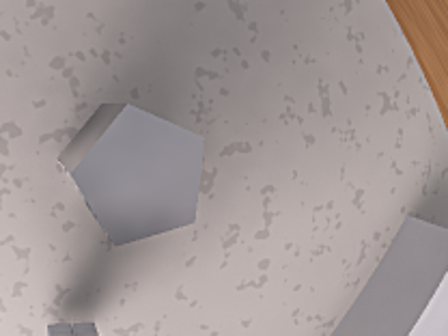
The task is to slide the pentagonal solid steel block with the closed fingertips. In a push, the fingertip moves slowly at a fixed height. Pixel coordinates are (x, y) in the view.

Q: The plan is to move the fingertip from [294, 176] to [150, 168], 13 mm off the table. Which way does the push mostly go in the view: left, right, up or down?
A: left

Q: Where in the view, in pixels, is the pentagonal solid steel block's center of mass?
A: [128, 168]

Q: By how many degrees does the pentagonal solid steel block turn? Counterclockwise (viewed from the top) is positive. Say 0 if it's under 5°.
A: 0
